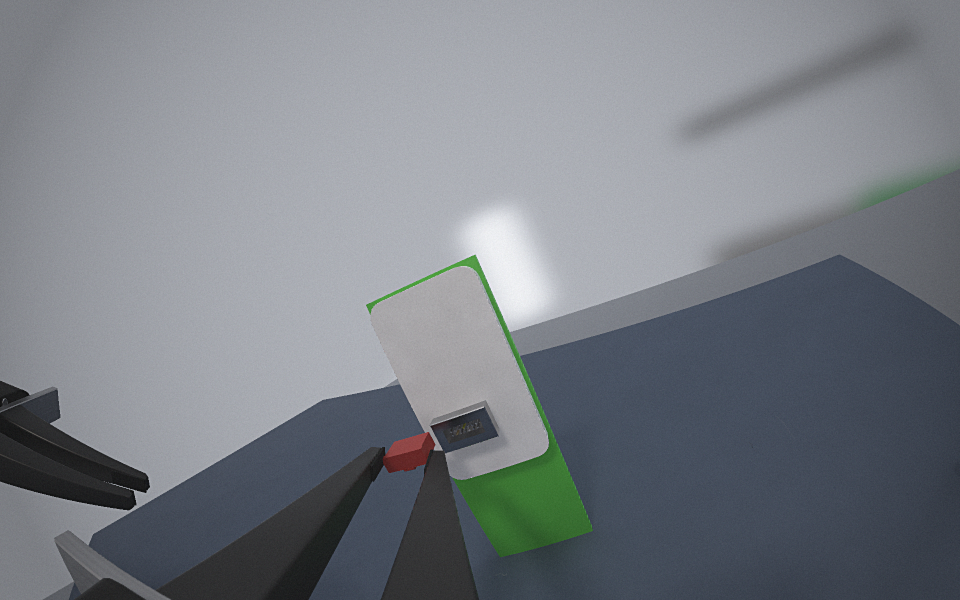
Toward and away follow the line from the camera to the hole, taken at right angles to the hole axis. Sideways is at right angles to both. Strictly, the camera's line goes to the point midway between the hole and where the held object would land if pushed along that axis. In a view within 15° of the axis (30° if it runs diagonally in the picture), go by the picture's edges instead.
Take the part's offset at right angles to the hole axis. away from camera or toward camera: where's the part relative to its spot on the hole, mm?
away from camera, 10.4 mm
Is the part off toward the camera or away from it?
away
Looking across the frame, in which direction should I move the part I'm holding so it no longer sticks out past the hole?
To the right.
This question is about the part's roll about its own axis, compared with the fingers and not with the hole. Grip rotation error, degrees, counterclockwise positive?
+23°
